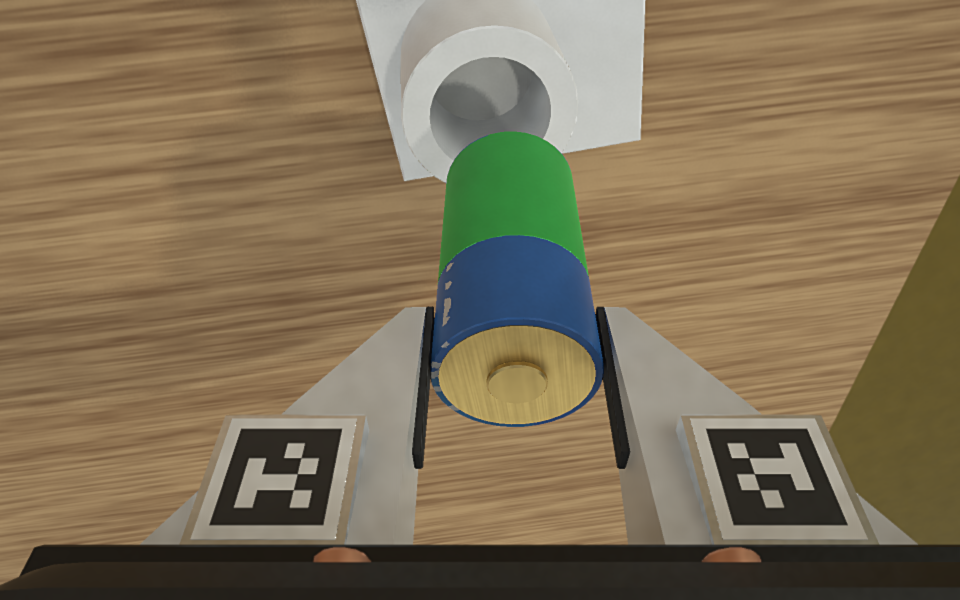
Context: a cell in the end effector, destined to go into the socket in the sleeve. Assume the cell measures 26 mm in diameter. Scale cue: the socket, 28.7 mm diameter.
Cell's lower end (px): (509, 187)
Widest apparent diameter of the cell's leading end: 126 px
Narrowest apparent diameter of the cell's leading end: 105 px
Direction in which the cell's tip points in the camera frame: [0.00, -0.70, 0.71]
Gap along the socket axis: 26.8 mm
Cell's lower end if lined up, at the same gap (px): (505, 179)
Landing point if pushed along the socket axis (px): (494, 124)
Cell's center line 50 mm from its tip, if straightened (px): (552, 372)
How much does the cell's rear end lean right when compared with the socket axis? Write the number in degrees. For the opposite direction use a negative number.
-6
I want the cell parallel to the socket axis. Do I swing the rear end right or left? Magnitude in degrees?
Right, 6°
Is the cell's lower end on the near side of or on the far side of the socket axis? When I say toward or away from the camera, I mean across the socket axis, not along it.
Far side
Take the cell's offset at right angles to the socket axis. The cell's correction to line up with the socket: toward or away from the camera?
Toward
